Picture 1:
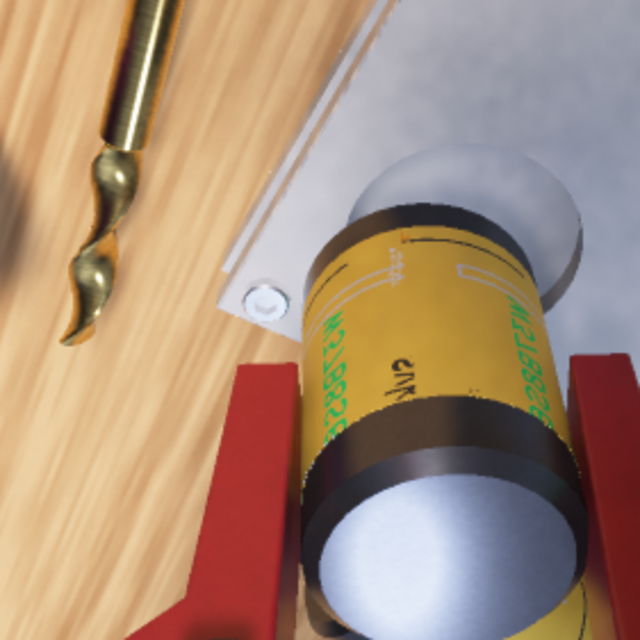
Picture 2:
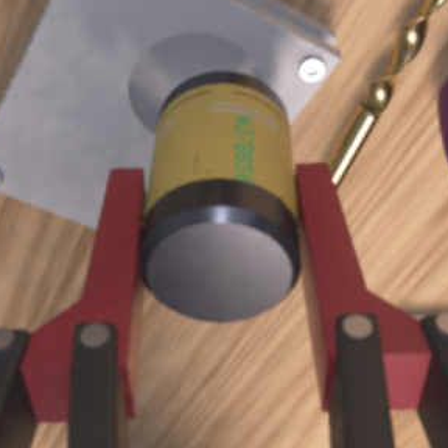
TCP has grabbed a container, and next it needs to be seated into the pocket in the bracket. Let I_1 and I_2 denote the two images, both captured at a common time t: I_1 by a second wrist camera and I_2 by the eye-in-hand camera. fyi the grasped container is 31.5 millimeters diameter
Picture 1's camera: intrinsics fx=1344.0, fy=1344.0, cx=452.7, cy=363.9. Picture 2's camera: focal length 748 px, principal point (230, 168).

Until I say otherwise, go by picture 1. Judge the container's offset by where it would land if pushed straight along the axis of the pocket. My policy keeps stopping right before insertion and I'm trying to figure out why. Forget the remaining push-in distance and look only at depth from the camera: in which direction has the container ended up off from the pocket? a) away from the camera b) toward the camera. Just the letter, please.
b
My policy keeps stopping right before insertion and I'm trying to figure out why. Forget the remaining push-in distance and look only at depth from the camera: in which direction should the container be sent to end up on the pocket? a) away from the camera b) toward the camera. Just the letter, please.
a
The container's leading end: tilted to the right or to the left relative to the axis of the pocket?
left
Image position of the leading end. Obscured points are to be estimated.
(419, 294)
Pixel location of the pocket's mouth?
(463, 248)
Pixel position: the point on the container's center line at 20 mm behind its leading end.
(429, 388)
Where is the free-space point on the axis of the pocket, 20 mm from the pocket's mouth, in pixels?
(472, 334)
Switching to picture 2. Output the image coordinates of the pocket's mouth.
(196, 93)
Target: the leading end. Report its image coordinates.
(223, 122)
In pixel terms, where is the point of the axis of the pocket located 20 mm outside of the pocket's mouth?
(195, 140)
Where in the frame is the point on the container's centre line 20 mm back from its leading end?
(222, 175)
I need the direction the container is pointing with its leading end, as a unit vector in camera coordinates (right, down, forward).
[0.01, -0.63, 0.78]
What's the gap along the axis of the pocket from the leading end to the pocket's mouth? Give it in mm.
11.8 mm
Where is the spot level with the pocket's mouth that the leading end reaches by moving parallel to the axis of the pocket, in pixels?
(222, 95)
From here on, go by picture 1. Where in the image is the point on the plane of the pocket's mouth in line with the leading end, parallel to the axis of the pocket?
(416, 245)
